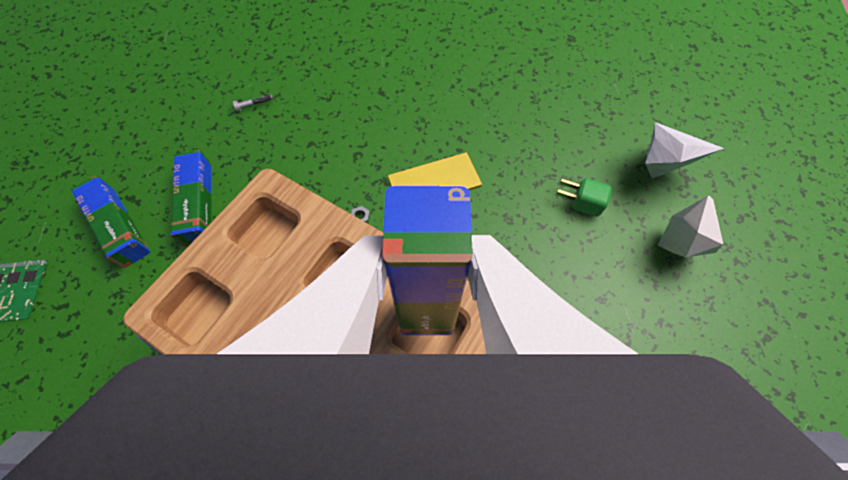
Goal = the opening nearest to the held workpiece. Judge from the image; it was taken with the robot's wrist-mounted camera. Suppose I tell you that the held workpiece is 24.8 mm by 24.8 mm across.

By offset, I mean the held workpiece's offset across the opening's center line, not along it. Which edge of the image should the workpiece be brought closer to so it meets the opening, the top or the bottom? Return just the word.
bottom

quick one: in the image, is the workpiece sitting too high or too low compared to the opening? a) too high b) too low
a

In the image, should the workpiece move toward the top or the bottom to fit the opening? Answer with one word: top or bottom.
bottom

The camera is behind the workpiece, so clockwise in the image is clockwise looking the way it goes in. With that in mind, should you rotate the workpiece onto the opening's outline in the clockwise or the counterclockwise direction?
Rotate it in the clockwise direction.

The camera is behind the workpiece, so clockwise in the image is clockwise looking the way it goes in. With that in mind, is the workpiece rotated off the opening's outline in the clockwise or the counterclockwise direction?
It's rotated off in the counterclockwise direction.
